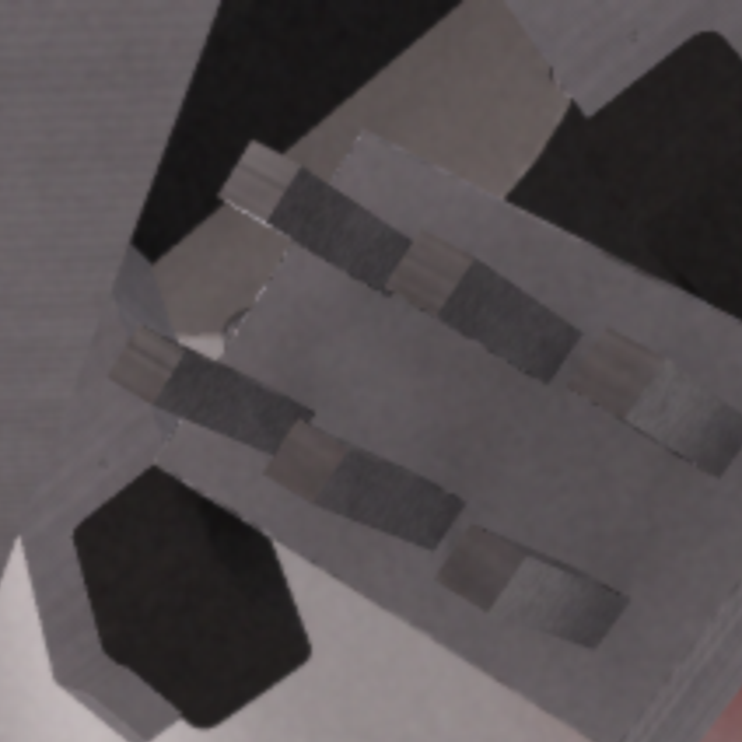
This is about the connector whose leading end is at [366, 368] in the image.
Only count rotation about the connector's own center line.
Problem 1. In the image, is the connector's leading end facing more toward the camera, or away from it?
Toward
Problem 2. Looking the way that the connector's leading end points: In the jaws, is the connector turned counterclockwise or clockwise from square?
Clockwise
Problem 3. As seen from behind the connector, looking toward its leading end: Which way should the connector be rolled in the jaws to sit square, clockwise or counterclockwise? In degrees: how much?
Counterclockwise, 22°
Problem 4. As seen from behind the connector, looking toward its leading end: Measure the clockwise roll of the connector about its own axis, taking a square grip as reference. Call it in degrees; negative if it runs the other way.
22
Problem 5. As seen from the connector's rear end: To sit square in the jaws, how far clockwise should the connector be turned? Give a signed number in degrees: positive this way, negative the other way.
-22
